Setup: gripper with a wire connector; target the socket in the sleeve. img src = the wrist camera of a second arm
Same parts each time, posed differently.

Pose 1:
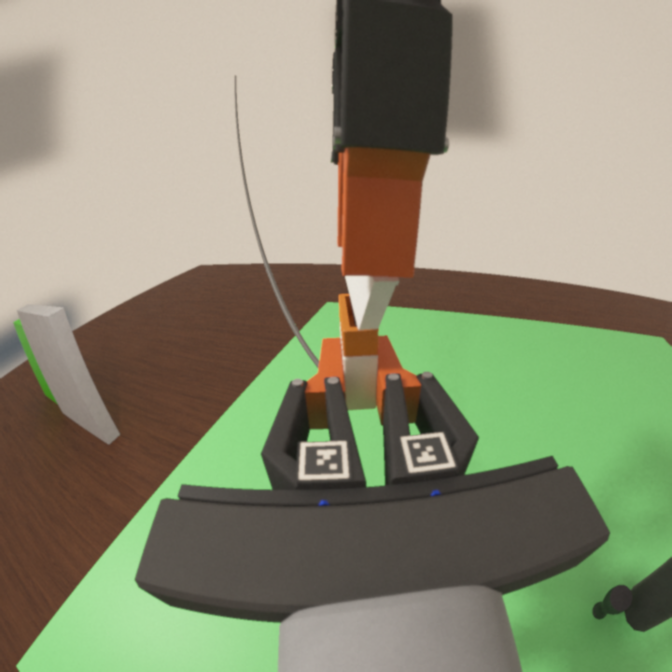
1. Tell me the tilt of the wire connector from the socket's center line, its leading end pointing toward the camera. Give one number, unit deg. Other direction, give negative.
-30
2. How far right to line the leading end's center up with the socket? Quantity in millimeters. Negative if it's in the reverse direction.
-1
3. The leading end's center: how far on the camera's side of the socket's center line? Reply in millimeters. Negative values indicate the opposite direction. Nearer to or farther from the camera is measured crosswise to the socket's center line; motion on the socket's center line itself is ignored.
+12
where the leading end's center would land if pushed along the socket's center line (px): (359, 319)
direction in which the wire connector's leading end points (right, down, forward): [-0.12, 0.54, 0.83]

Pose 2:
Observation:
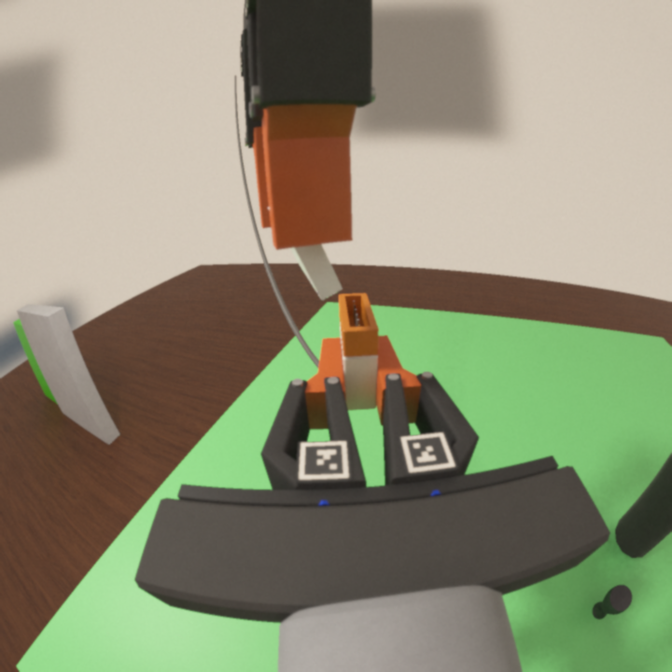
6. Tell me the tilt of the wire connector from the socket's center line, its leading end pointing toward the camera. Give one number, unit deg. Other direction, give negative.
-15
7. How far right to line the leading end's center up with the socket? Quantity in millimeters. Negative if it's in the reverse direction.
+17
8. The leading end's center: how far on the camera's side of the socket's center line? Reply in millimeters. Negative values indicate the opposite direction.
+17
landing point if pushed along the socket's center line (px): (321, 325)
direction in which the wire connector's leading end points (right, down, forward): [0.37, 0.68, 0.63]

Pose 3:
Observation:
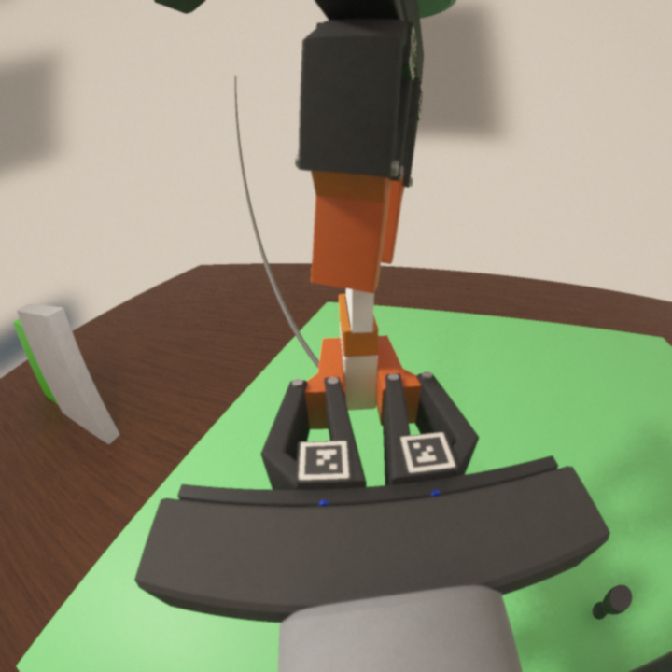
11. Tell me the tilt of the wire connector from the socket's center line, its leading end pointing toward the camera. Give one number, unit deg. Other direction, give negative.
-2
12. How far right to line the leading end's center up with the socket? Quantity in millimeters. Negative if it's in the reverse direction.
-1
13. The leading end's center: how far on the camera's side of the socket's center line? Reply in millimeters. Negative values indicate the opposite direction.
+9
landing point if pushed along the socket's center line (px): (358, 316)
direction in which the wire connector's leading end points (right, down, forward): [0.02, 0.88, 0.48]

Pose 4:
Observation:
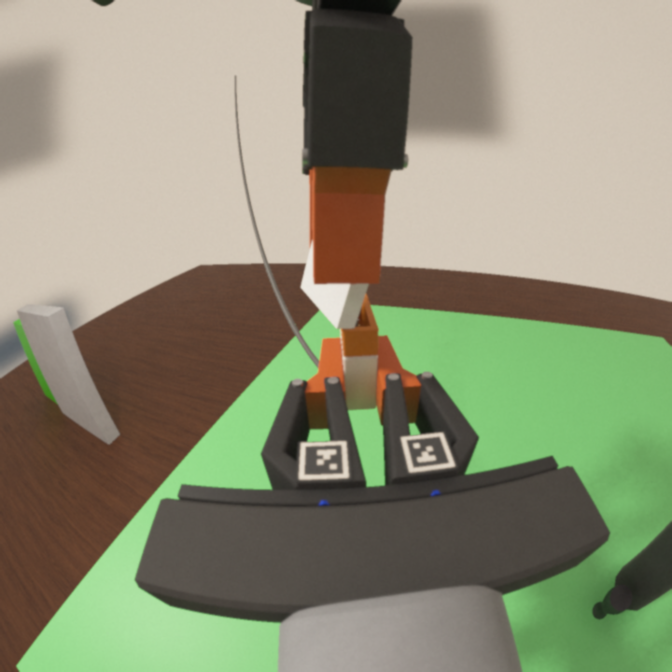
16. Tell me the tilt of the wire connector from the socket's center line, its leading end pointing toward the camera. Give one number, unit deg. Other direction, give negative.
-2
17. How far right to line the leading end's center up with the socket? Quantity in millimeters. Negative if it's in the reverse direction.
+15
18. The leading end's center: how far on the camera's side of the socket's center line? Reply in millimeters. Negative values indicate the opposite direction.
+10
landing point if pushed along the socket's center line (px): (325, 318)
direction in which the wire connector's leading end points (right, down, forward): [-0.26, 0.84, 0.48]

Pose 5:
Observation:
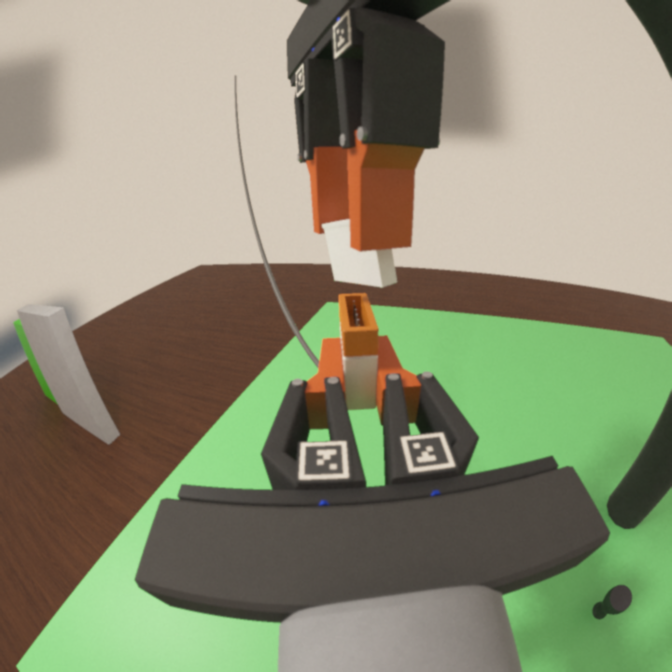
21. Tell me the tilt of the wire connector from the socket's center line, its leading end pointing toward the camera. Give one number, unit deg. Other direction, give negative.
+5
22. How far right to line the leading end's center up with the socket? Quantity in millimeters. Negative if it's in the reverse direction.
-4
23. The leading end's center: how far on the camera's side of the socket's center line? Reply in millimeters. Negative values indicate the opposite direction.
-1
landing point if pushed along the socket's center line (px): (363, 308)
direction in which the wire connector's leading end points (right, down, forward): [0.19, 0.91, 0.36]

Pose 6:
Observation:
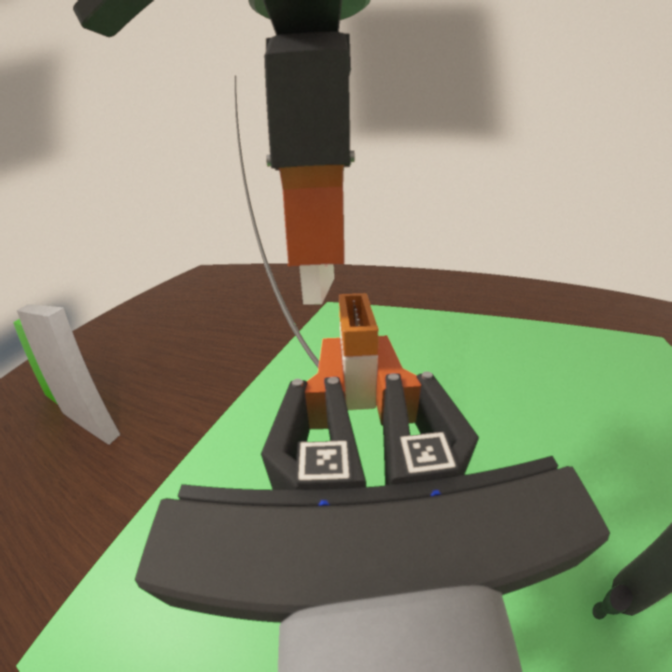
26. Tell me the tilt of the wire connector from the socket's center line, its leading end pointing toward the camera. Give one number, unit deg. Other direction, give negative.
0
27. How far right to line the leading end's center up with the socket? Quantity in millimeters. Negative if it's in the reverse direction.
+17
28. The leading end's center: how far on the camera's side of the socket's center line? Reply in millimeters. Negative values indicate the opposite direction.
-10
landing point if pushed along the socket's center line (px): (321, 303)
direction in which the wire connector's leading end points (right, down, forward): [0.06, 0.89, 0.46]

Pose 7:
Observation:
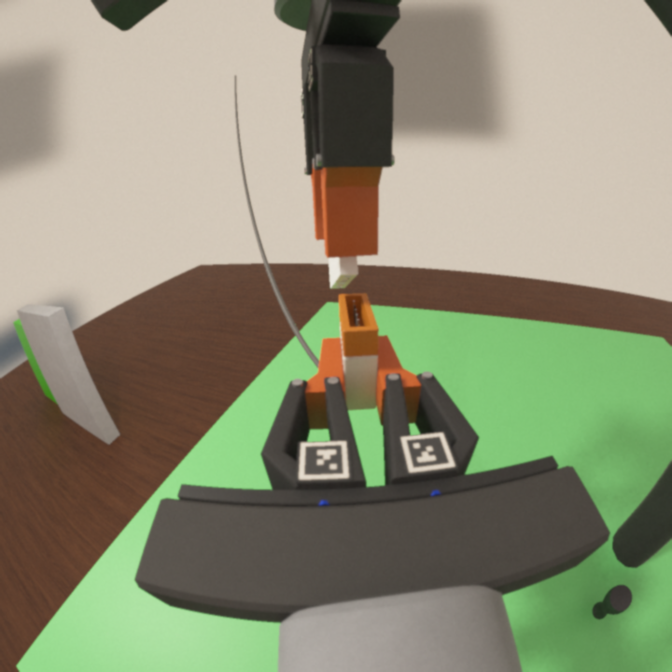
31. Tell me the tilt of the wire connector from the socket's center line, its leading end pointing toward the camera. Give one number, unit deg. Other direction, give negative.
+27
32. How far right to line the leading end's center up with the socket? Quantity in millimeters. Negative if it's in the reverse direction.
+6
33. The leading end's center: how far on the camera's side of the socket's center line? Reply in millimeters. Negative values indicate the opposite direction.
-15
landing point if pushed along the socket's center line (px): (343, 298)
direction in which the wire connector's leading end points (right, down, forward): [0.06, 1.00, 0.00]

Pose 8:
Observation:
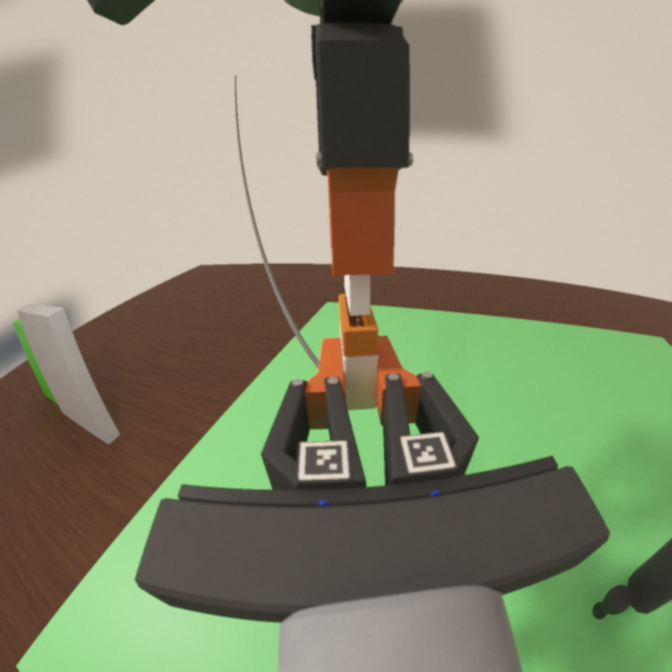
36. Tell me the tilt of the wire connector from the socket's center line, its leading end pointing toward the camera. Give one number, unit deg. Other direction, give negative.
0
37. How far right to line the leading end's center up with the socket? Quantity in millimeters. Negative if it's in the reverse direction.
0
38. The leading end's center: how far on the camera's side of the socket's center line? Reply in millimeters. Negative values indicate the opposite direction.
0
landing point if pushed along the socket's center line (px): (356, 309)
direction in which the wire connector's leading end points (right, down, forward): [0.04, 0.89, 0.46]
